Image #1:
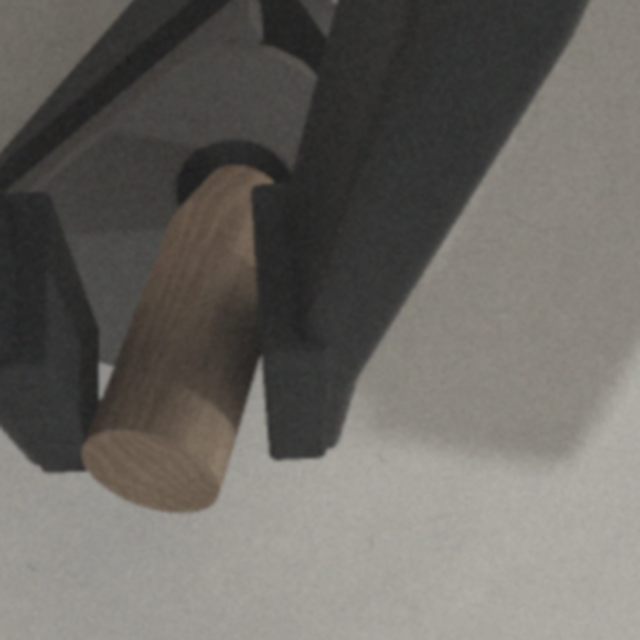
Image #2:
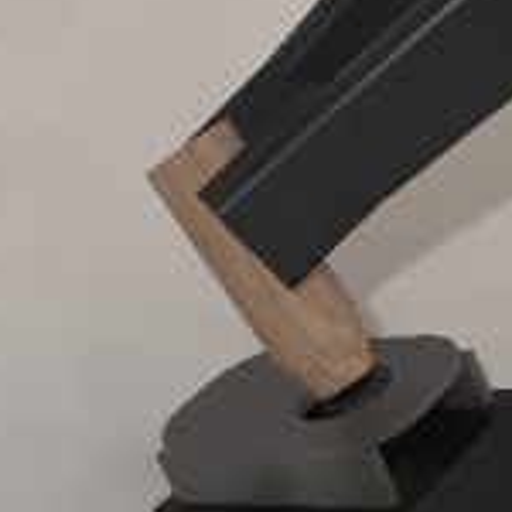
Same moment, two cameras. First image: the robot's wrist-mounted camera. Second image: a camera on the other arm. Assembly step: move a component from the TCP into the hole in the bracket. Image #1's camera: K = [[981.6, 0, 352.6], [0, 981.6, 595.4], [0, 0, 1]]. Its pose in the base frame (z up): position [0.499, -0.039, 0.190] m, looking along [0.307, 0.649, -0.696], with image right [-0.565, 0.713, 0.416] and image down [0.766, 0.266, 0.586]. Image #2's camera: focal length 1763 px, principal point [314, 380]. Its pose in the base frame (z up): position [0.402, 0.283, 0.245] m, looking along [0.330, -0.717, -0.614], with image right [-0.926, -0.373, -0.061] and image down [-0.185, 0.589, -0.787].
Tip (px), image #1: [244, 199]
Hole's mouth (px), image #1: [236, 199]
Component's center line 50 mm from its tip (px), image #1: [160, 447]
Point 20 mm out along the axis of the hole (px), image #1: [239, 275]
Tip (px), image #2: [347, 381]
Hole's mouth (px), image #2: [343, 391]
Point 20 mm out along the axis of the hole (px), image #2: [303, 303]
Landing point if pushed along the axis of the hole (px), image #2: [351, 390]
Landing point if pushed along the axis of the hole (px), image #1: [244, 192]
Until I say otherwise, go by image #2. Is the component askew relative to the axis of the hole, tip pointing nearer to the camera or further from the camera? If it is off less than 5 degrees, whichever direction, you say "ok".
Nearer
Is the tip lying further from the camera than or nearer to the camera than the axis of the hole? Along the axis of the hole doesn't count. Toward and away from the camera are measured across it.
Nearer
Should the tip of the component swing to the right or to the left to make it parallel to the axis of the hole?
Left
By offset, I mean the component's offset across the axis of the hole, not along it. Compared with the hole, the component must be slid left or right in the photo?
Left
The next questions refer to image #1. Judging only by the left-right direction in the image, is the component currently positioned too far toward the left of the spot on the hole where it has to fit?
No
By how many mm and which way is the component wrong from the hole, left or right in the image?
1.4 mm right
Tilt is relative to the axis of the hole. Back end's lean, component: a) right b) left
b
